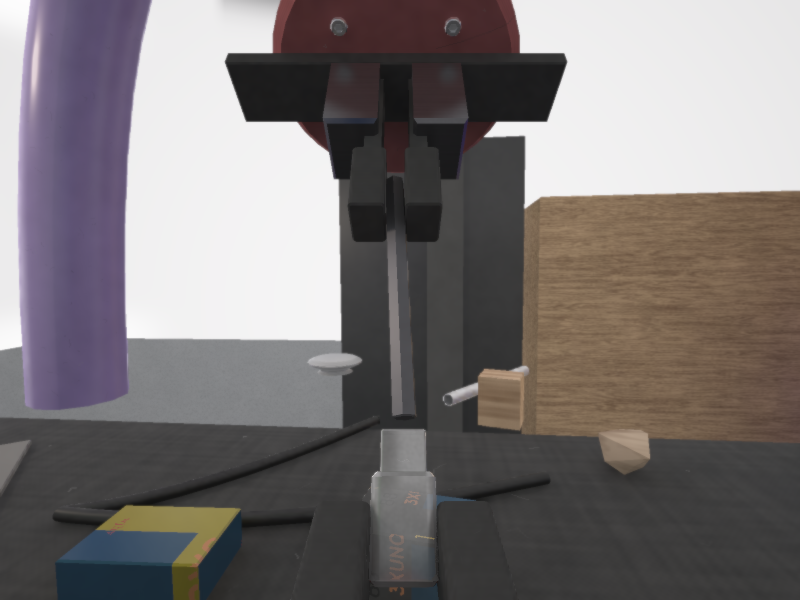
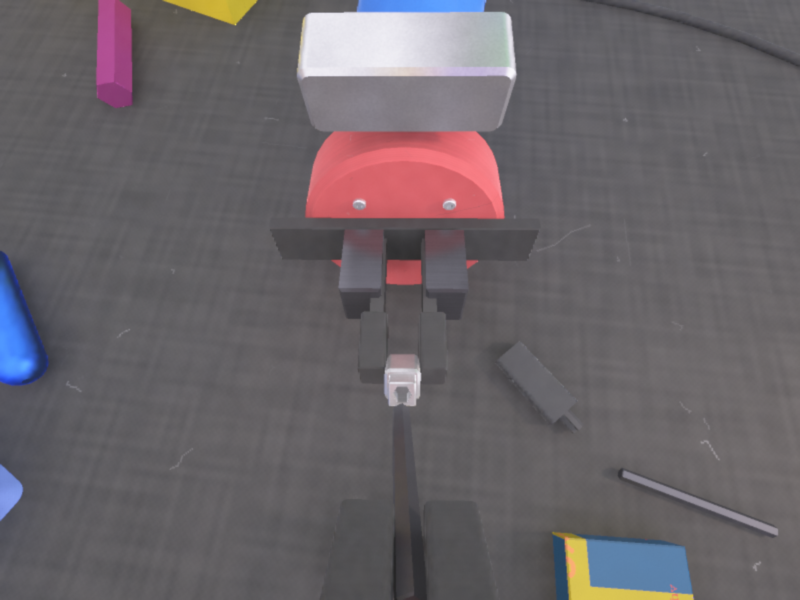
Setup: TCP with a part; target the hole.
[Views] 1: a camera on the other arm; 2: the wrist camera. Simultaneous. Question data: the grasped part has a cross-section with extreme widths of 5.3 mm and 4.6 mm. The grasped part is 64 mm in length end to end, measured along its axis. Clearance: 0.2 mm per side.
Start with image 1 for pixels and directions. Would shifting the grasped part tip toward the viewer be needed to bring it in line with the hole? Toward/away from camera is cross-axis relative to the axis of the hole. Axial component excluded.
Yes

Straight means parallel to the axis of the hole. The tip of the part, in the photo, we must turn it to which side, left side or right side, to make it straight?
left

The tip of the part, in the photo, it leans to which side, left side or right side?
right

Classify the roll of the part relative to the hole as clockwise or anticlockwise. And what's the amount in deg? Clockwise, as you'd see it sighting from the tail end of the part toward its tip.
22 degrees anticlockwise

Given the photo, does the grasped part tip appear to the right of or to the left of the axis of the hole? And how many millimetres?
0.3 mm right
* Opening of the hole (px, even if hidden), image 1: (403, 432)
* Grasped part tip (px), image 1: (404, 418)
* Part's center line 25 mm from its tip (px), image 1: (399, 307)
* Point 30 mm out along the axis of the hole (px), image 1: (402, 293)
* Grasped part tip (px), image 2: (400, 411)
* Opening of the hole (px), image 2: (402, 394)
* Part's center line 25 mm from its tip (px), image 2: (403, 458)
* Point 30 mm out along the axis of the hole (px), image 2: (400, 446)
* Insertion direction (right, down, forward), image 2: [0.02, -0.17, 0.99]
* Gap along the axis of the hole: 3.4 mm
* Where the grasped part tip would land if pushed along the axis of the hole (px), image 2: (401, 406)
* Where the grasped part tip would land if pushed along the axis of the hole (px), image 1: (404, 435)
